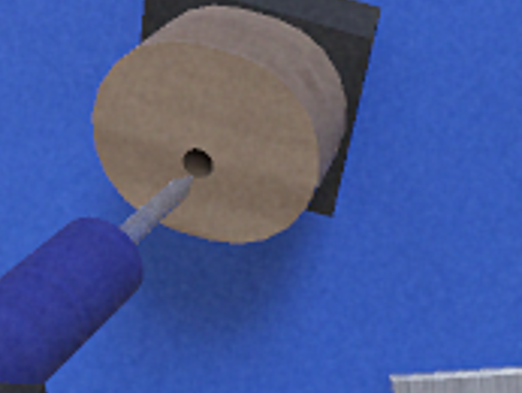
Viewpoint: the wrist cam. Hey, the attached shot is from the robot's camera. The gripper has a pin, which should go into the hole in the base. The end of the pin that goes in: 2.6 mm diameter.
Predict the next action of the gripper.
Tilt the pin's tail end 6.4° to the right, pivoting on its tip. Move the pin 0.7 mm to the left. Then slide it straight in.
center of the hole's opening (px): (198, 163)
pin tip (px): (192, 177)
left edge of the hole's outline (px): (182, 163)
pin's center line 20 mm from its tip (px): (113, 247)
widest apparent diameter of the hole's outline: 32 px
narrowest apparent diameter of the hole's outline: 27 px
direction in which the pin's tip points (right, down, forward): [0.23, -0.52, 0.82]
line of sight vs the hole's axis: 28.0°
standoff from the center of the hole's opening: 4.5 mm
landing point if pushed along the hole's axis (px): (203, 164)
